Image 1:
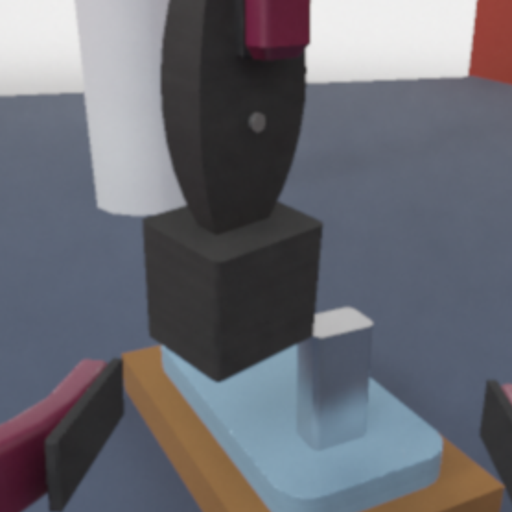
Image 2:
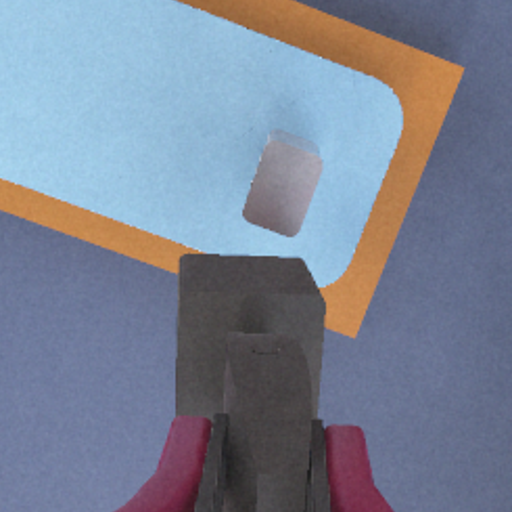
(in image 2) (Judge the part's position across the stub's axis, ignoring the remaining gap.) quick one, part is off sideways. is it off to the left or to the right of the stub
to the left

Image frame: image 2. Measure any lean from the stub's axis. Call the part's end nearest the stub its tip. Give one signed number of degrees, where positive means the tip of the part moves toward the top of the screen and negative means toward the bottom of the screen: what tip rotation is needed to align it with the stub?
-3

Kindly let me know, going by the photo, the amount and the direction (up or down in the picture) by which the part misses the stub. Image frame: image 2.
Down, 24.0 mm

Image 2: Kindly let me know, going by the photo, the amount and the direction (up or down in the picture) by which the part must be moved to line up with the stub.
Up, 24.0 mm

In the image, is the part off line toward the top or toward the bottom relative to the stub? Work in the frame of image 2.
Toward the bottom

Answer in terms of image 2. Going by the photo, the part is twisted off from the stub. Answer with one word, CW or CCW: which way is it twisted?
CCW

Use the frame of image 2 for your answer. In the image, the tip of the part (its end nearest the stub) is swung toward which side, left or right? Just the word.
left

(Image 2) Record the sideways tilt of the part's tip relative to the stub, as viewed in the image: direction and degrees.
Left, 6°
